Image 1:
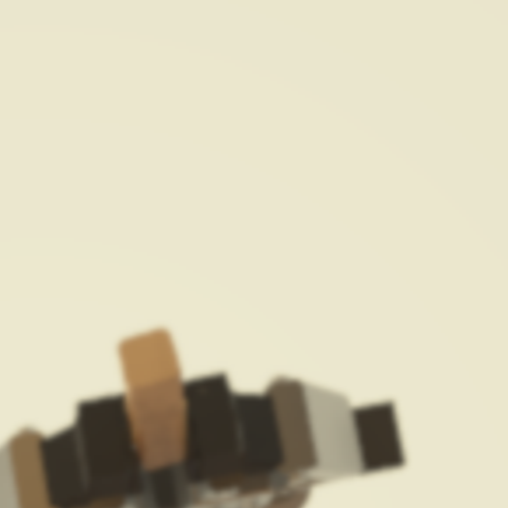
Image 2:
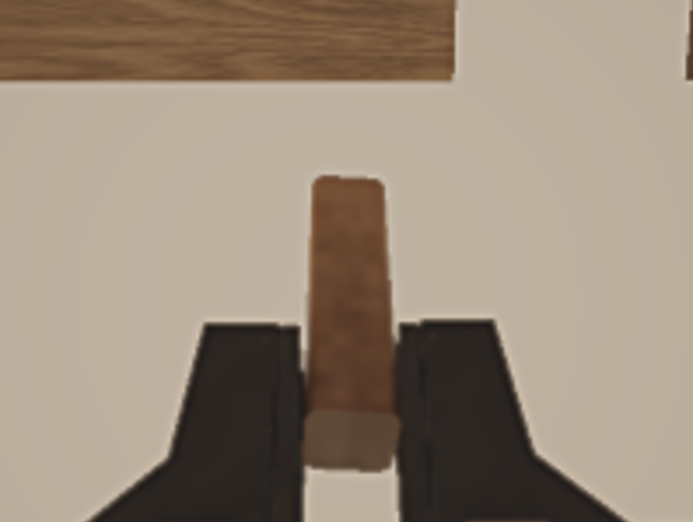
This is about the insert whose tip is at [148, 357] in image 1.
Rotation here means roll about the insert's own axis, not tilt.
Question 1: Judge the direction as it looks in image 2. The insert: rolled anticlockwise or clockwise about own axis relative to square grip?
Clockwise
